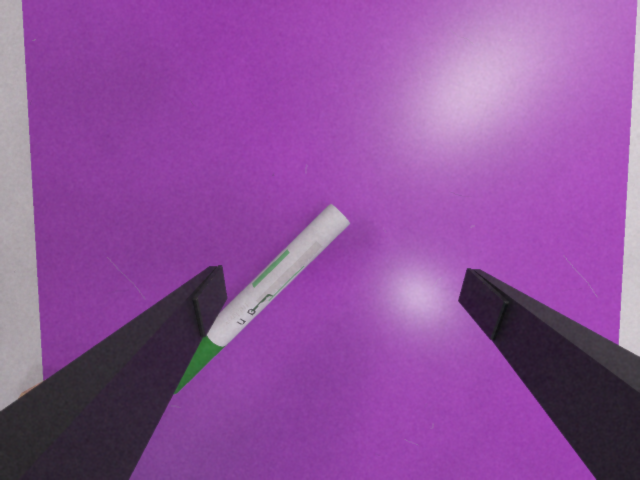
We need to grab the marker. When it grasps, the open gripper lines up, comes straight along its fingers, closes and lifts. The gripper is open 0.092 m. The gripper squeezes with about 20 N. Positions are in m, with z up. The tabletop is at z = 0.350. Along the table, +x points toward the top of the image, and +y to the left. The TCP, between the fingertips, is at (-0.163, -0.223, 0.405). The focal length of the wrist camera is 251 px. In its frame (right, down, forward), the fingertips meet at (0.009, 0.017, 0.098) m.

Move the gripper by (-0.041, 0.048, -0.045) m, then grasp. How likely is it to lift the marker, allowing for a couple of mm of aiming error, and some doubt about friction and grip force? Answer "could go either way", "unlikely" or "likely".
could go either way

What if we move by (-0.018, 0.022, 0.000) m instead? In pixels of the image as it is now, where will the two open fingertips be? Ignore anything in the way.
(169, 328) and (404, 330)

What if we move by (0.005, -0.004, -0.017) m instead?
(248, 262) and (450, 264)

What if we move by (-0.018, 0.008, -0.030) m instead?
(231, 304) and (410, 306)

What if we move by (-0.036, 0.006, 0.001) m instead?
(209, 374) and (444, 376)
